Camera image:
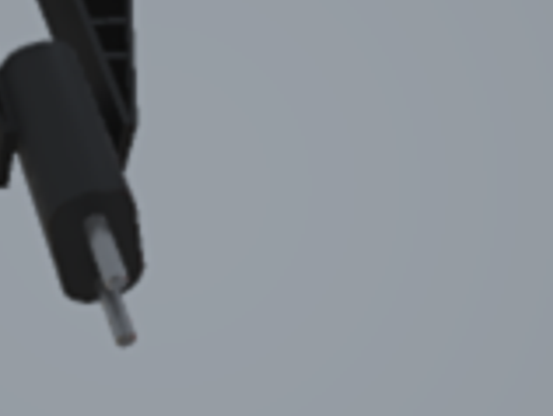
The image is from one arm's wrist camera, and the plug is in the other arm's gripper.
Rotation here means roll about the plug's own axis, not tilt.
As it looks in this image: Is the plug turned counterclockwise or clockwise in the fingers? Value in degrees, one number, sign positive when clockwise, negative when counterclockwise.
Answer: -17
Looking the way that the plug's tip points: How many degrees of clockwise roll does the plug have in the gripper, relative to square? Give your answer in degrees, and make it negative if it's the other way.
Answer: 17
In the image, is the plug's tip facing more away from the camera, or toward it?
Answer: toward
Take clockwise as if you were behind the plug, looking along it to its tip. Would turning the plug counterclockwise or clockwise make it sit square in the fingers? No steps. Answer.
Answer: counterclockwise
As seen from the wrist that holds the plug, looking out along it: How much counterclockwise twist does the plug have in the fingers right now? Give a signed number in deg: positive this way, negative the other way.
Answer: -17
